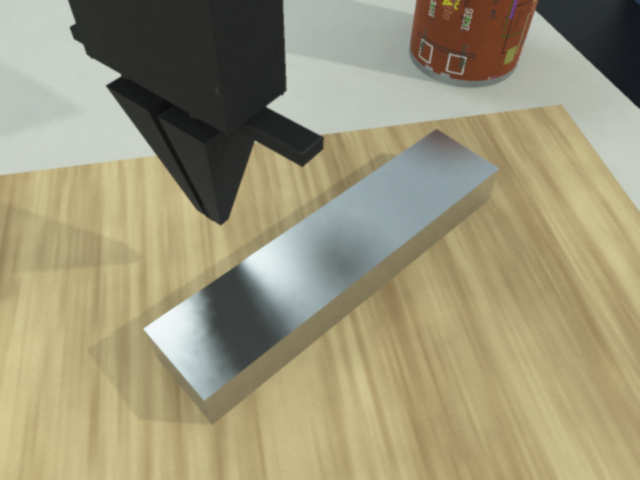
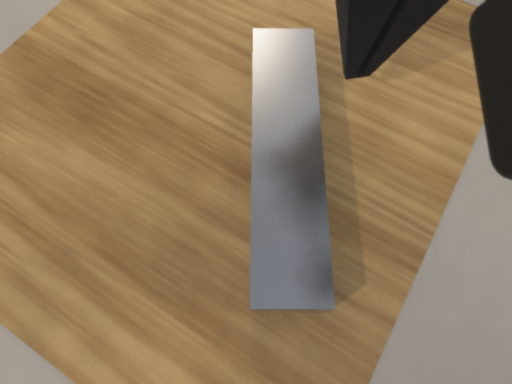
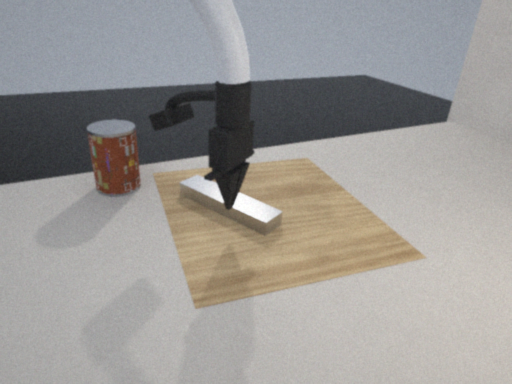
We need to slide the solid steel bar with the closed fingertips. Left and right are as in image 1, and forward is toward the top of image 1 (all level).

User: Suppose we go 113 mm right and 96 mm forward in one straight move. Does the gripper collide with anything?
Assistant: No
